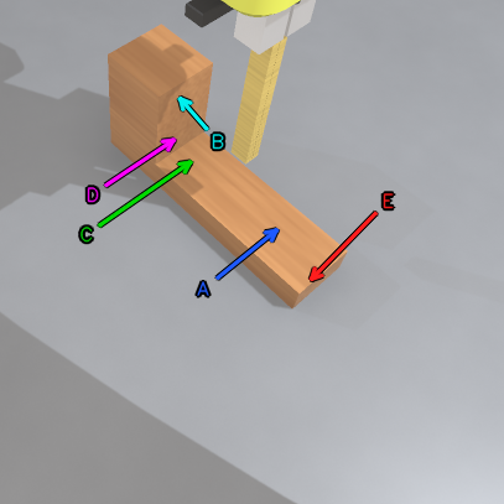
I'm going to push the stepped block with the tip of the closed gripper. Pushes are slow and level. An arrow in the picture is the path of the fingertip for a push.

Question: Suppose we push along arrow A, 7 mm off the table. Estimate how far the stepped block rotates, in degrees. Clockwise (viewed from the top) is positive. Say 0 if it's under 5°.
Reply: -20
